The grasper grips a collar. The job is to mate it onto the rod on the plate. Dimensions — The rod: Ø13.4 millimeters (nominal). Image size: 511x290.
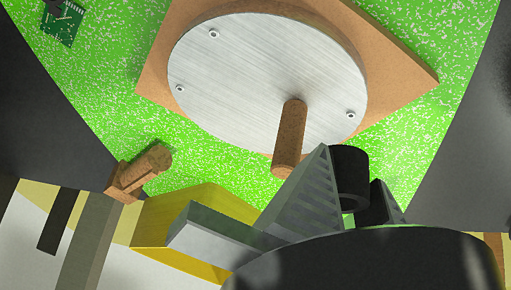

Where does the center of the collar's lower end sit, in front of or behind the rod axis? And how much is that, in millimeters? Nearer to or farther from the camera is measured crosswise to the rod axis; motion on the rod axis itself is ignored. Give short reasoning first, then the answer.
Leading end at [339, 158], rod at [283, 173]
Gap along the axis ≈ 7.5 mm
Pushed straight on, it lands at [340, 142]
Its miss has a component of 38.6 px toward the viewer
Scale that way ≈ 1.23 px/mm
Offset = 38.6 / 1.23 = 31.4 mm
Final answer: In front, 31.4 mm

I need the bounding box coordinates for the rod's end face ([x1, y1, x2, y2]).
[271, 167, 295, 179]

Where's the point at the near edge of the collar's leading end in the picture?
[344, 144]

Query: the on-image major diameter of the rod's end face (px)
24 px

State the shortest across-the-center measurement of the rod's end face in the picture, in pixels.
12 px

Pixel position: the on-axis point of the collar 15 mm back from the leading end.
[339, 195]

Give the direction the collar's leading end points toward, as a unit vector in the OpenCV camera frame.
[0.09, -0.89, 0.46]

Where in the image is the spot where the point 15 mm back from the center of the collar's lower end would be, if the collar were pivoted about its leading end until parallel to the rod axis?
[336, 194]
